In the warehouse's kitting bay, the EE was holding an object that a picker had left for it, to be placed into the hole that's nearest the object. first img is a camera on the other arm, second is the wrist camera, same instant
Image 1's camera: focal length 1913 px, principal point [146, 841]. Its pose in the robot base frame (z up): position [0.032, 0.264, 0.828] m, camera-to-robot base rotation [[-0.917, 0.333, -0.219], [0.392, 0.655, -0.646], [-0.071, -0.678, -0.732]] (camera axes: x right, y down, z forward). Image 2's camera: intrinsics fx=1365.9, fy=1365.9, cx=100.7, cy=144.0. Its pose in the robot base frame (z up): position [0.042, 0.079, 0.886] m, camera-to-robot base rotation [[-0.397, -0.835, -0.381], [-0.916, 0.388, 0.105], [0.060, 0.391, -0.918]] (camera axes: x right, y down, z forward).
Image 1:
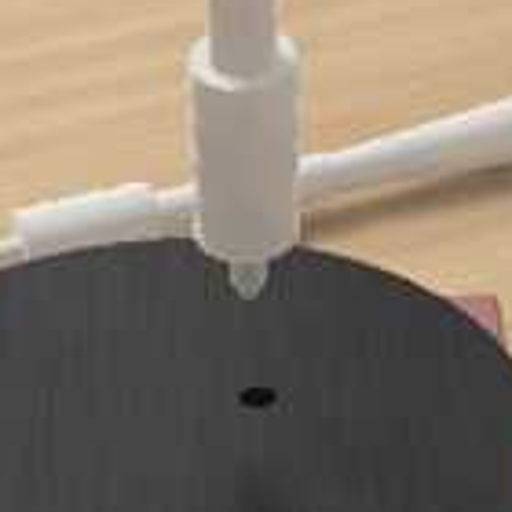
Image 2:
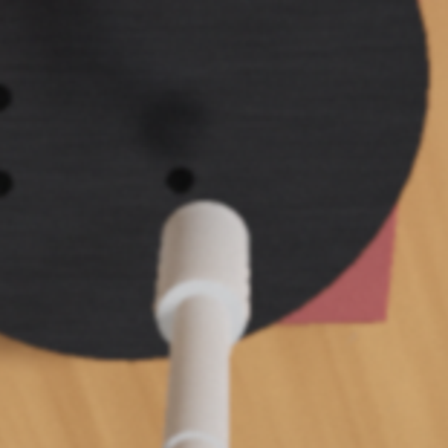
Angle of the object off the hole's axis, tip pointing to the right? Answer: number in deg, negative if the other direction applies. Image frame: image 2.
8
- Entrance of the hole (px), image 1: [258, 396]
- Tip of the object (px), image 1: [248, 294]
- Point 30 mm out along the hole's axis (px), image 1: [250, 153]
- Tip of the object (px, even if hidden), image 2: [206, 211]
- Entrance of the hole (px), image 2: [180, 180]
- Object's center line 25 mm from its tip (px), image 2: [202, 299]
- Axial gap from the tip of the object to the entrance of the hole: 12.1 mm
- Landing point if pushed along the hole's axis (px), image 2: [195, 176]
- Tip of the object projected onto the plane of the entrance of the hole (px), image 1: [252, 385]

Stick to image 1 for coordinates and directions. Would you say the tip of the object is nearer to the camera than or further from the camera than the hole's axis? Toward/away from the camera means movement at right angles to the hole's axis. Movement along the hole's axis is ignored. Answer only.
Further

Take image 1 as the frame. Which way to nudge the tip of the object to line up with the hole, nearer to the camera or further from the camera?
Nearer
